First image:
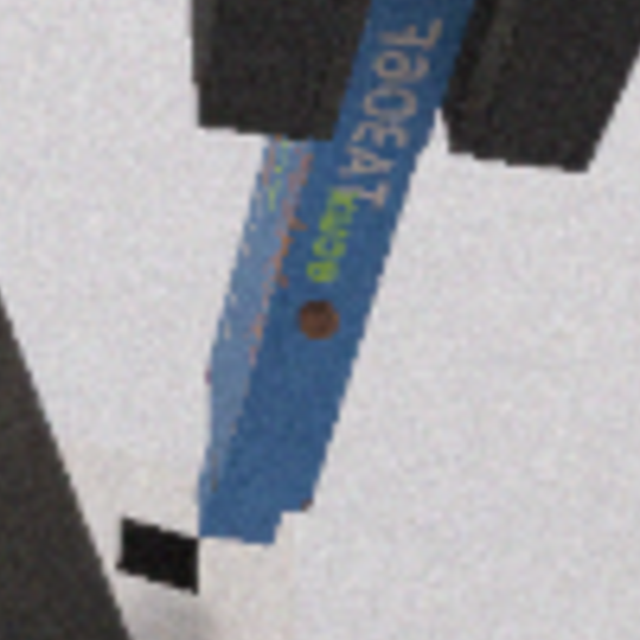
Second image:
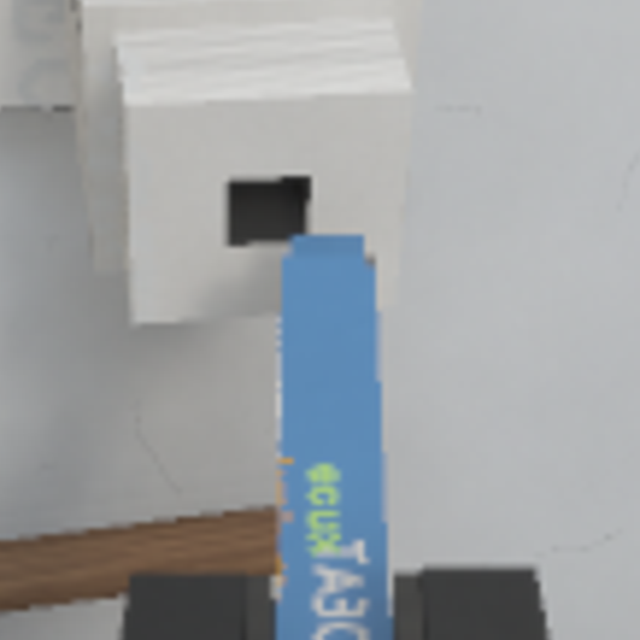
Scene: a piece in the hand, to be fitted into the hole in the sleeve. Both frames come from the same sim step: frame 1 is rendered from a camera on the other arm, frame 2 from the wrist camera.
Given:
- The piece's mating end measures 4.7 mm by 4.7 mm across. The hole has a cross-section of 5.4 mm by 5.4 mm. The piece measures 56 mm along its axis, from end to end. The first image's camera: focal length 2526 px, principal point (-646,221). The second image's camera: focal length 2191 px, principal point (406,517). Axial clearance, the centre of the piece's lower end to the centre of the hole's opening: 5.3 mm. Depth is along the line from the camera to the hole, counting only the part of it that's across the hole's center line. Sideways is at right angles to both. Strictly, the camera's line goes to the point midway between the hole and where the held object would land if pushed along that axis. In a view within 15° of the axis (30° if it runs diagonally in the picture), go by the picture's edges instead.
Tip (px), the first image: (233,517)
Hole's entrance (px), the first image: (158,554)
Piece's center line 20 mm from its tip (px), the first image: (299,283)
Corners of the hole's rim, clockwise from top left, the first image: (120,515), (198,538), (197,594), (117,571)
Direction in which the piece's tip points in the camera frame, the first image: [0.01, 0.79, 0.61]
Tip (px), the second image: (327,262)
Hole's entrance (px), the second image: (268,211)
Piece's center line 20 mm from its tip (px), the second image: (331,480)
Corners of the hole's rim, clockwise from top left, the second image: (227,181), (309,176), (306,240), (227,245)
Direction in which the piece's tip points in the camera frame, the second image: [-0.04, -0.72, 0.69]
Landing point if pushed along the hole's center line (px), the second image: (315,211)
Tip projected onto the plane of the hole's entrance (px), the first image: (205,570)

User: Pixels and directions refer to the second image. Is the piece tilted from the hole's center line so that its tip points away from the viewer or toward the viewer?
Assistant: Away

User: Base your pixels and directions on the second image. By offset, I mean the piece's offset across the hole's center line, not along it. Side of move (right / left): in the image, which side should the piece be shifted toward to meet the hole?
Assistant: Left

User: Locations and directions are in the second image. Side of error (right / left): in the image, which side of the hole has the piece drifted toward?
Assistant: Right

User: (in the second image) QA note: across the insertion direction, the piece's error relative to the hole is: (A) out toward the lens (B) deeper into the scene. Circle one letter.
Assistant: B

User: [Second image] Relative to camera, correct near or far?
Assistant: Near
